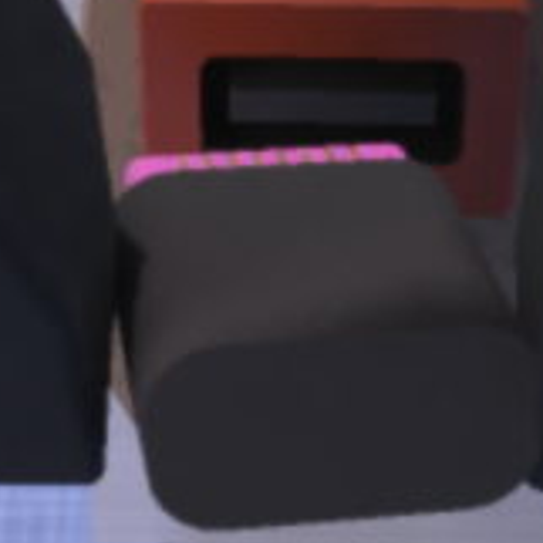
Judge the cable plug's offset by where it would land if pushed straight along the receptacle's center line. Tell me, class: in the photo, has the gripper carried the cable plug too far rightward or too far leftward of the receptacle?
It has carried it too far leftward.
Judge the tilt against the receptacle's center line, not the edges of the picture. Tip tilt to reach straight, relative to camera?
5° toward the camera.
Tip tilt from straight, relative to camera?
5° away from the camera.
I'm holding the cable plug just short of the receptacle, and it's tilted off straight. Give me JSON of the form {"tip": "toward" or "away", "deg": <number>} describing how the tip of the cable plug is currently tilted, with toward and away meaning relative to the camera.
{"tip": "away", "deg": 5}
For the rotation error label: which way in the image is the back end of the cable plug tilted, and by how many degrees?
Right, 10°
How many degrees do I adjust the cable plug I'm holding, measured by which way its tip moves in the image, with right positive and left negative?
10°
